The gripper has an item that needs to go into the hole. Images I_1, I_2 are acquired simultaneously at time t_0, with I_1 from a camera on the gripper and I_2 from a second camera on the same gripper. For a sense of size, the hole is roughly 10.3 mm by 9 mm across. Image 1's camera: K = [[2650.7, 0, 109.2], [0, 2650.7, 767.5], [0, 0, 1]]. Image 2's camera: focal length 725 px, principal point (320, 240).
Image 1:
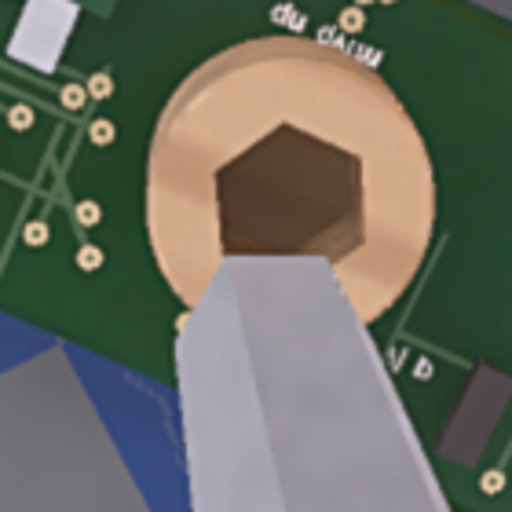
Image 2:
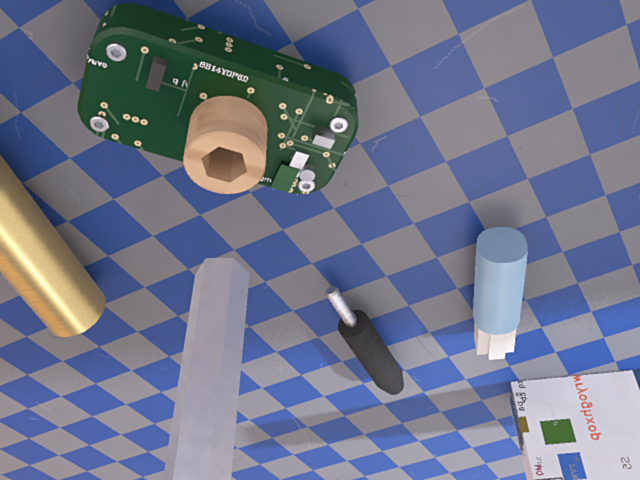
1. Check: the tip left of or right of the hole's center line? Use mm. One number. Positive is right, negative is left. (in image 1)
-2.3
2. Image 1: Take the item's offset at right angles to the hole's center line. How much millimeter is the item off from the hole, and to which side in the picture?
2.3 mm to the left
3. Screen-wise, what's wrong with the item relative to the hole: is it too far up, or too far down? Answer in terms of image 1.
It's too far down on the screen.
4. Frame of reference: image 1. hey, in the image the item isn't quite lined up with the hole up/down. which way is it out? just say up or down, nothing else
down
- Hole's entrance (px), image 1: (290, 207)
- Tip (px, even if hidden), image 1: (273, 340)
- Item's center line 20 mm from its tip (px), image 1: (299, 435)
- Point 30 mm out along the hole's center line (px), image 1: (317, 304)
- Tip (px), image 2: (222, 271)
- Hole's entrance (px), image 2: (224, 165)
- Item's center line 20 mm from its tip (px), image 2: (211, 363)
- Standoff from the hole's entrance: 31.8 mm
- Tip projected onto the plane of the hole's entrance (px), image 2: (234, 159)
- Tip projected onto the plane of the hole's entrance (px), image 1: (253, 230)
